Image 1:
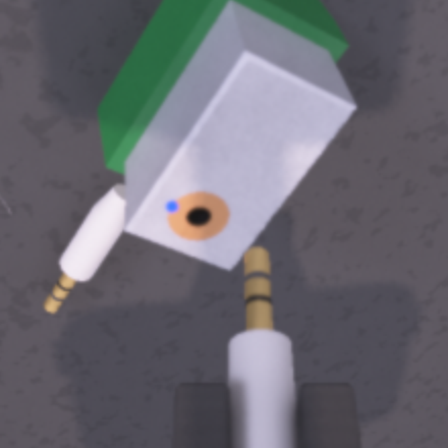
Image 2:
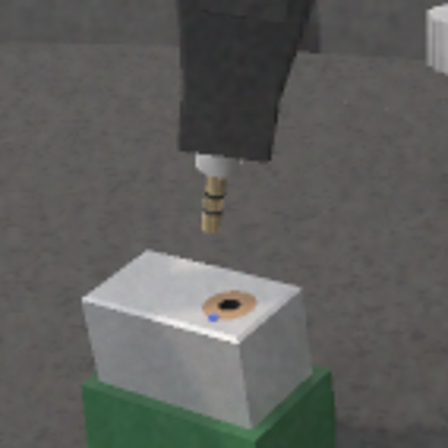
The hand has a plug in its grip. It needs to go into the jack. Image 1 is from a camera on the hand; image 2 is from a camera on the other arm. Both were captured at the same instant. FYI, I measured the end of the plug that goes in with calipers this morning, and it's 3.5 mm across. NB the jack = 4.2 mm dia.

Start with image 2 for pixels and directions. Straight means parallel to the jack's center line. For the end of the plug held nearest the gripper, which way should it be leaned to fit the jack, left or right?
left

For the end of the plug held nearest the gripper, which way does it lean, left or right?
right

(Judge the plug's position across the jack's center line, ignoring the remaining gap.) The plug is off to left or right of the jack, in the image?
Left

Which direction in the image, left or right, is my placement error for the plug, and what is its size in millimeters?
Left, 1.3 mm

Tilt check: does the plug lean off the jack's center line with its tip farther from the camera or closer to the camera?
Farther

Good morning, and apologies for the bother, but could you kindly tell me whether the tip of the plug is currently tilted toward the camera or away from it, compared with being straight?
Away

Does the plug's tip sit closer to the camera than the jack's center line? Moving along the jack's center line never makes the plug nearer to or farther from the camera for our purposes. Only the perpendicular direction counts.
No

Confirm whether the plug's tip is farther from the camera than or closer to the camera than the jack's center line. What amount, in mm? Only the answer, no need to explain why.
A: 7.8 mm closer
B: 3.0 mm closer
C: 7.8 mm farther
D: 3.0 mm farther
C
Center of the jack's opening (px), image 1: [198, 216]
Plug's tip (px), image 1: [256, 251]
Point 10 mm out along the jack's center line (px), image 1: [204, 261]
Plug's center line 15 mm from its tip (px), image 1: [260, 352]
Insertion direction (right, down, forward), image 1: [-0.11, -0.47, 0.88]
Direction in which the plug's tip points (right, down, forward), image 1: [0.00, -0.68, 0.73]
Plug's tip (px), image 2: [210, 230]
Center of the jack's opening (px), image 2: [229, 305]
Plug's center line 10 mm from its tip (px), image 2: [216, 184]
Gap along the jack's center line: 11.6 mm
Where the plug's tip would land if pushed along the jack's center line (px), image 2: [219, 285]
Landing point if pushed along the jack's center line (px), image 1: [245, 200]

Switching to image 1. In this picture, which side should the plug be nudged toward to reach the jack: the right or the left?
It should be nudged toward the left.
